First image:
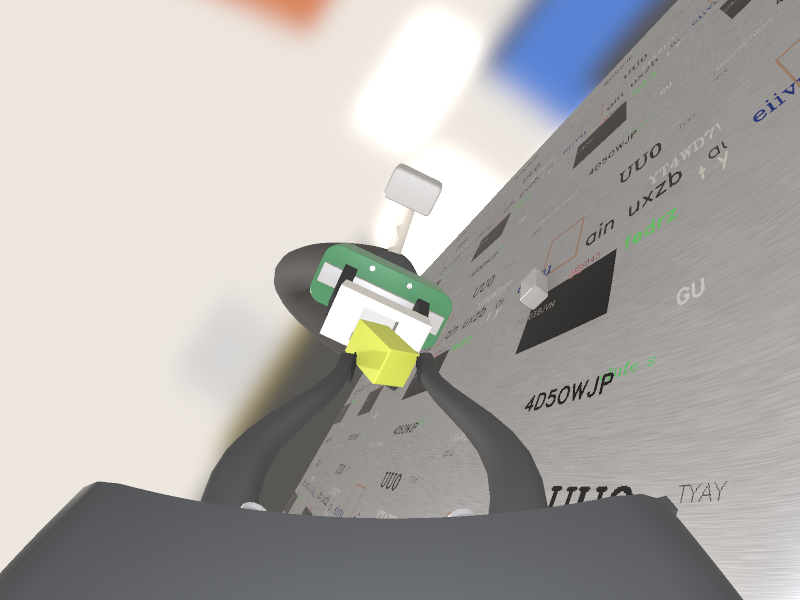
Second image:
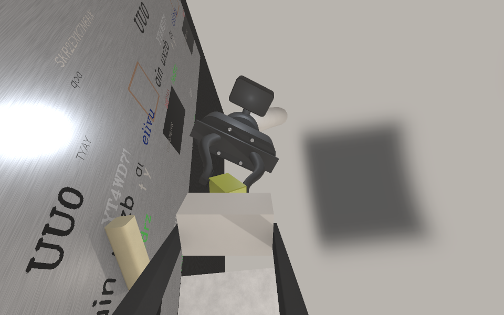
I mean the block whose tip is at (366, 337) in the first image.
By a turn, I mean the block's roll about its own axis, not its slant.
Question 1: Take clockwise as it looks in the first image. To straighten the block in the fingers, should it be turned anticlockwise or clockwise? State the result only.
Anticlockwise
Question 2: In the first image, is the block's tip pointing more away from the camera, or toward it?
Away
